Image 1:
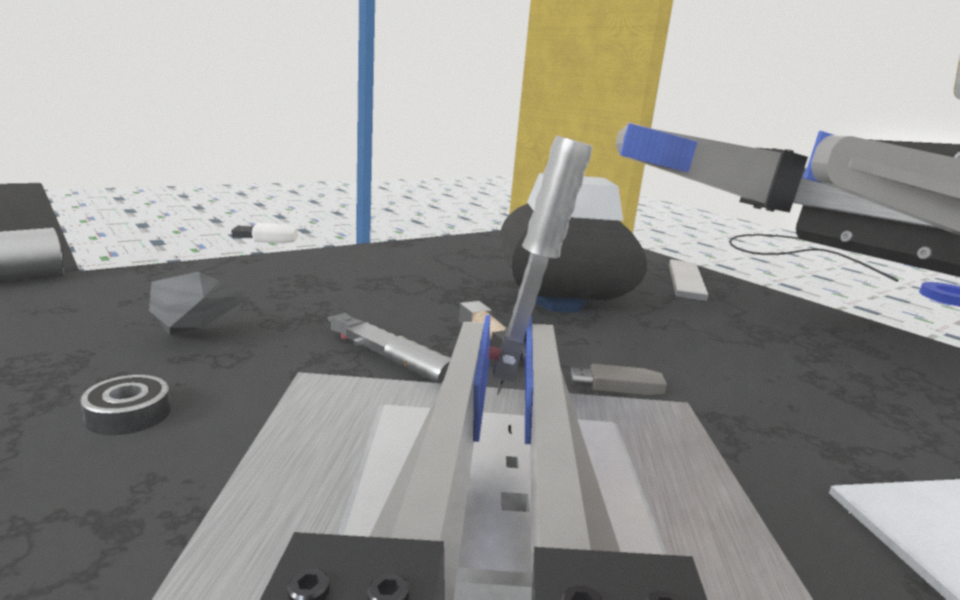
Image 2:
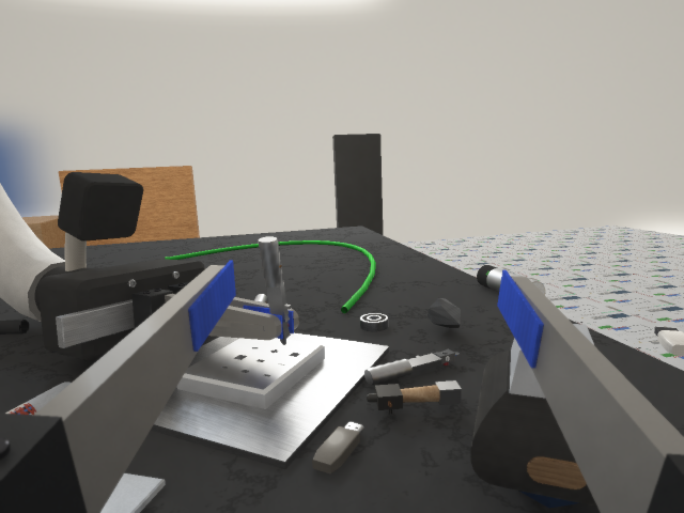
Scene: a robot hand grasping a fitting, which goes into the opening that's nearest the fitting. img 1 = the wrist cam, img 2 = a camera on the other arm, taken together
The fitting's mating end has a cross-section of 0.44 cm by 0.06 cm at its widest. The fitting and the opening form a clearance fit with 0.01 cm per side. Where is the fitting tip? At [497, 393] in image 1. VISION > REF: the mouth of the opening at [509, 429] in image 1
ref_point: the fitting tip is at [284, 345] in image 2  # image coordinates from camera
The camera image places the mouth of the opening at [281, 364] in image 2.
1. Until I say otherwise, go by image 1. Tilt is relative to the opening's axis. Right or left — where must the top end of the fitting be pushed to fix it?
It must be pushed to the left.

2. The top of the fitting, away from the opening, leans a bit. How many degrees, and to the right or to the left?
10° to the right

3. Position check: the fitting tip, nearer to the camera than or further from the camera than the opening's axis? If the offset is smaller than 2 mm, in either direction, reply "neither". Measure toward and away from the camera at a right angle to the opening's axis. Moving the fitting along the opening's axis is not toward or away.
neither

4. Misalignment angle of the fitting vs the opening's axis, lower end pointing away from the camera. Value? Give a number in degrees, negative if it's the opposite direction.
-3

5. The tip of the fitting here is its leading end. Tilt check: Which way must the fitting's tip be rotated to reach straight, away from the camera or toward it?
The tip must be rotated 3° away from the camera.

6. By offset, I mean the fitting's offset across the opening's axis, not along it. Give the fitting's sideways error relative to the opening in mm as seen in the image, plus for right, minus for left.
-4.0 mm

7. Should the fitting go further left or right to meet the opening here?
right
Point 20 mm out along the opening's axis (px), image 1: [517, 358]
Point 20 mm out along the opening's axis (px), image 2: [279, 330]
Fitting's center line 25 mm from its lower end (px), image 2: [278, 305]
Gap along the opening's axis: 0.0099 m
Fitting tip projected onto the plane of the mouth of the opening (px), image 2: [285, 361]
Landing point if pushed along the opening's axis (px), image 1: [494, 428]

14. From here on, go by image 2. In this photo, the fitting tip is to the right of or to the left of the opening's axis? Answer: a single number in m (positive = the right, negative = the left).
0.0022

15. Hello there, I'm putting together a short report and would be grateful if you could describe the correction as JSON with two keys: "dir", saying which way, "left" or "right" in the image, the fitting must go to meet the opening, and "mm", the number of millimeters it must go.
{"dir": "left", "mm": 2.2}
